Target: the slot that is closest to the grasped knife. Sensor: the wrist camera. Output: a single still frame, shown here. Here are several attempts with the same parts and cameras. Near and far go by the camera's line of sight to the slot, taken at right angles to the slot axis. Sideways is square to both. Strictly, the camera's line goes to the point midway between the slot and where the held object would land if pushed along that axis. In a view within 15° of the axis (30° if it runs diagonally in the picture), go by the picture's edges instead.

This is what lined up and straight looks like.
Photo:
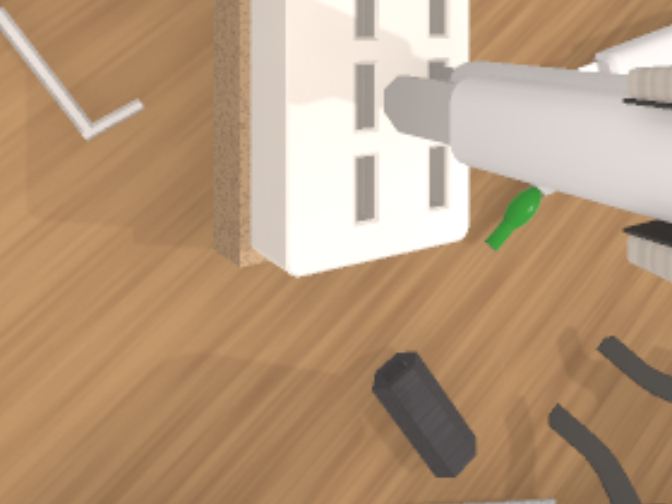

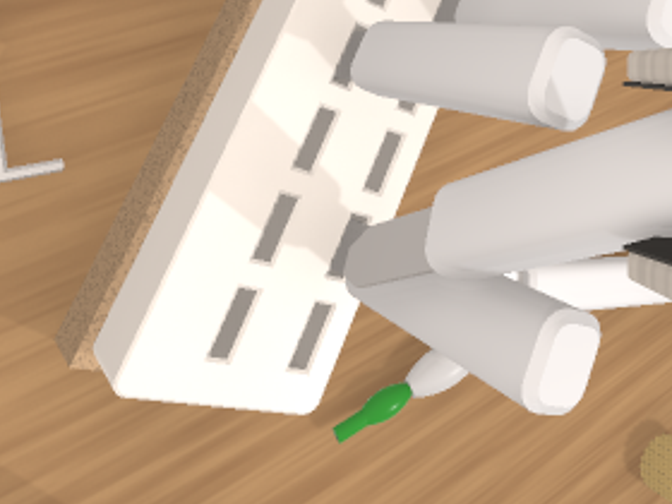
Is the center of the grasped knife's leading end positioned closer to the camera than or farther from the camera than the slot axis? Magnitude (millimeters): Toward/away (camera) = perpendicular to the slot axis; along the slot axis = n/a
farther, 6.0 mm

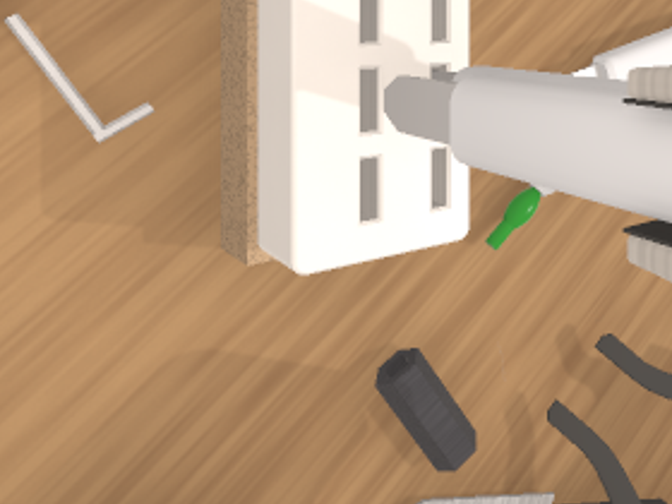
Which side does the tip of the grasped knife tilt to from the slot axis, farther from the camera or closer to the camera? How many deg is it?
0 deg
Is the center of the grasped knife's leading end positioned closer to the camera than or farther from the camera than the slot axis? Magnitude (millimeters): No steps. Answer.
closer, 3.5 mm
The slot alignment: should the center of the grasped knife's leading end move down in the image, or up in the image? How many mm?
down, 0.7 mm

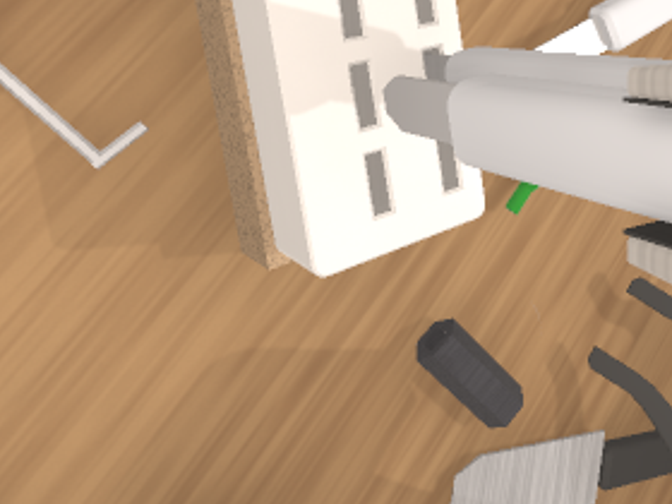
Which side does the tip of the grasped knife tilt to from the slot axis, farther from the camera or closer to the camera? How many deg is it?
0 deg
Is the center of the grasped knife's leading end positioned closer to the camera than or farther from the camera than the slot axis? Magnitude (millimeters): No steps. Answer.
farther, 0.1 mm
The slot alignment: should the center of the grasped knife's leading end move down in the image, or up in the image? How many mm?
up, 0.2 mm
